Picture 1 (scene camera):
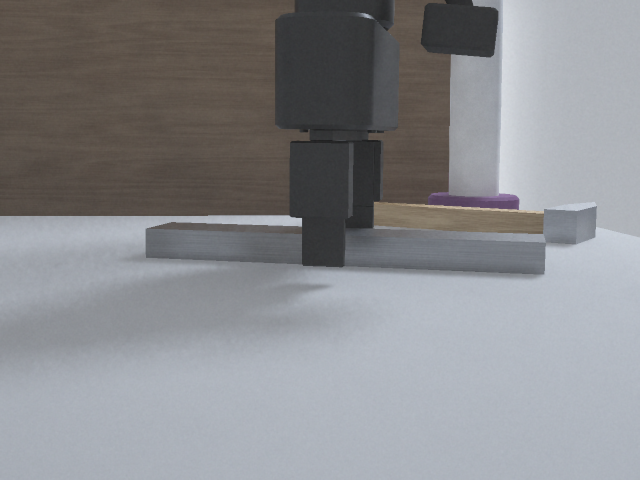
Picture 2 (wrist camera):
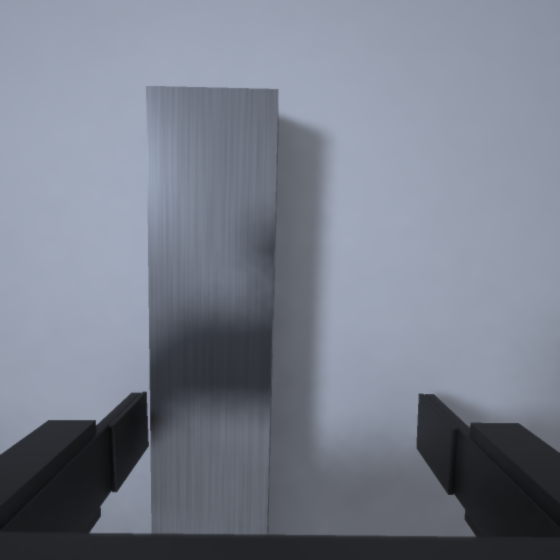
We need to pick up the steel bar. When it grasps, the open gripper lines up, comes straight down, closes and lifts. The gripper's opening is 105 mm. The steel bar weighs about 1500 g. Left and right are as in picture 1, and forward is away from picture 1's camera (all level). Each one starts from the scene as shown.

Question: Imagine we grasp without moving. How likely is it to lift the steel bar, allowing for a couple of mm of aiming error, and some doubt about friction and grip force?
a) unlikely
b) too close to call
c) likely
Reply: b

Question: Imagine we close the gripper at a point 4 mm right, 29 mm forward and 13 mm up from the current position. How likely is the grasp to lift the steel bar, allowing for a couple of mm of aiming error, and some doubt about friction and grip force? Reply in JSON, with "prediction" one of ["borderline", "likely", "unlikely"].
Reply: {"prediction": "unlikely"}
